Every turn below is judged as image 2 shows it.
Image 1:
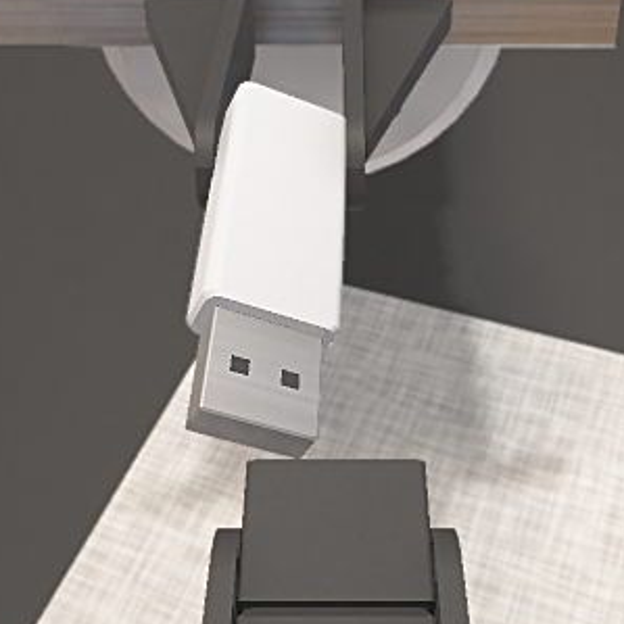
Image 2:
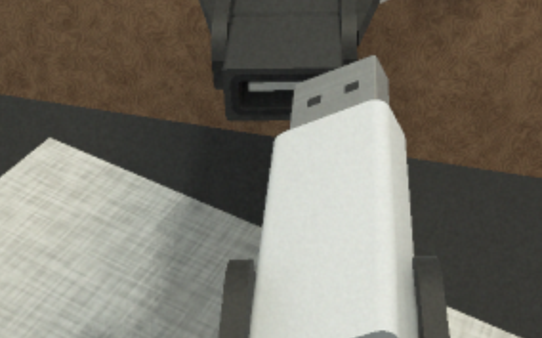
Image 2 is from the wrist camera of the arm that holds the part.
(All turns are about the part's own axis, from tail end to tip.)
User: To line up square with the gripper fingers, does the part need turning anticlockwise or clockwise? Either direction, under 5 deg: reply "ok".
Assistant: Clockwise
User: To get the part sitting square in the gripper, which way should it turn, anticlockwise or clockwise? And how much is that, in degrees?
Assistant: 25 deg clockwise
